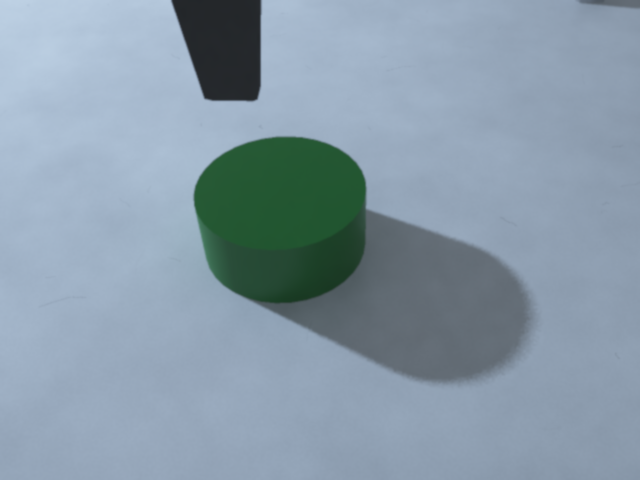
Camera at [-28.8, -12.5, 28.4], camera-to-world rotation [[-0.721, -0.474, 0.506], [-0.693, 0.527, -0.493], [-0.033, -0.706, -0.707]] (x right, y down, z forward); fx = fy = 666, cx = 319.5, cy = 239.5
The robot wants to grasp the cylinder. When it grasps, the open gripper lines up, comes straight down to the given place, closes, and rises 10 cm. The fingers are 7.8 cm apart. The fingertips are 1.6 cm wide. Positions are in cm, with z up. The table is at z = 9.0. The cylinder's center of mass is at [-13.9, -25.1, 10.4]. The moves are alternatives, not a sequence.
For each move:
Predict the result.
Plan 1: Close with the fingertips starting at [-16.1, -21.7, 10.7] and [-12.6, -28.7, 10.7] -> It's held firmly, and lifts cleanly.
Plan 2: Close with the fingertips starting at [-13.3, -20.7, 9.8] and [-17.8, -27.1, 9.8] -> It's held firmly, and lifts cleanly.
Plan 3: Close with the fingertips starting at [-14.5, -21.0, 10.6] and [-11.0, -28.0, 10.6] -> It's held firmly, and lifts cleanly.
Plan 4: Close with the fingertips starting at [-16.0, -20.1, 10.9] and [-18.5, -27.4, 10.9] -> It slips out as the fingers close.
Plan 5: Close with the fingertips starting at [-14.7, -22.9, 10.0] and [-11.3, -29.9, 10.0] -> A finger hits the cylinder on the way in.
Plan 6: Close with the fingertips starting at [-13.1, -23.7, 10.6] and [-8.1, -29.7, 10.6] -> A finger hits the cylinder on the way in.
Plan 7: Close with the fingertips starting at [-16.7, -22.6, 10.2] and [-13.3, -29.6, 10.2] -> It's held firmly, and lifts cleanly.
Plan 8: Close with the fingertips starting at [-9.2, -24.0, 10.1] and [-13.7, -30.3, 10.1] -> A finger catches its edge, and pushes it aside.
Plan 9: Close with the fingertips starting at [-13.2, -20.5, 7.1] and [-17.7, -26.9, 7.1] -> A finger hits the table on the way in.
